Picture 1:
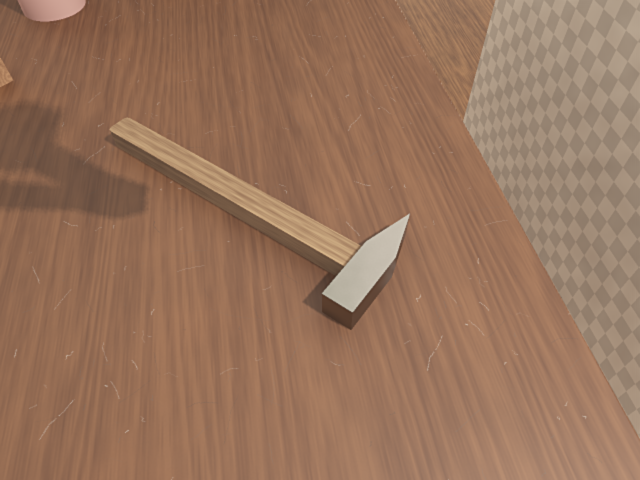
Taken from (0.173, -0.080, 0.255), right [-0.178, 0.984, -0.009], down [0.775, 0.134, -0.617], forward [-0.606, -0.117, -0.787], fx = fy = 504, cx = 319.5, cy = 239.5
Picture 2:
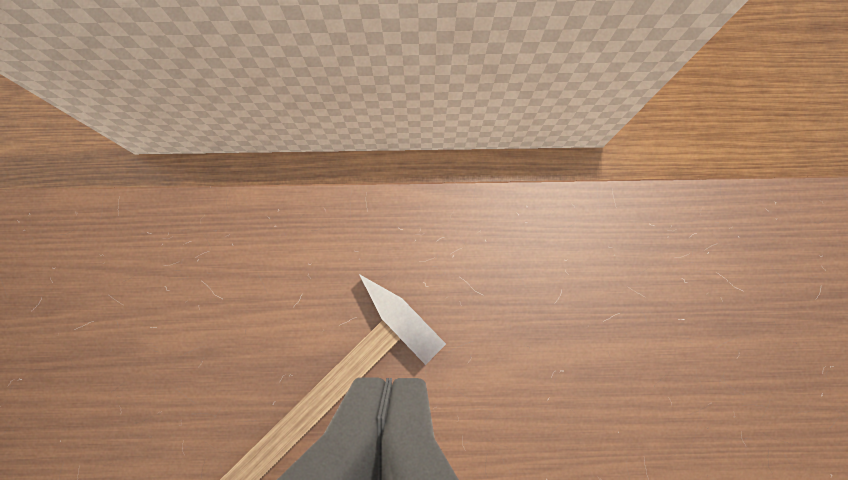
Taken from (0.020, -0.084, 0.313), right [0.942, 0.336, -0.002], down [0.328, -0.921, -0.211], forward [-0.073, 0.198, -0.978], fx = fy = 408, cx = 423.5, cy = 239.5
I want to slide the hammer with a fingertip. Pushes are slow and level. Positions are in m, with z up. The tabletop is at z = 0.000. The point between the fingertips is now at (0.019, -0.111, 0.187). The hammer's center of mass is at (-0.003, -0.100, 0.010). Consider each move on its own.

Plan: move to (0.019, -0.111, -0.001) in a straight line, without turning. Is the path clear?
No.

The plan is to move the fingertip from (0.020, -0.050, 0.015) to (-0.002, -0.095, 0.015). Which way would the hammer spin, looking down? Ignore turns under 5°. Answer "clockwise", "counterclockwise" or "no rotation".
no rotation

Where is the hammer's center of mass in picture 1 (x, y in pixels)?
(343, 259)
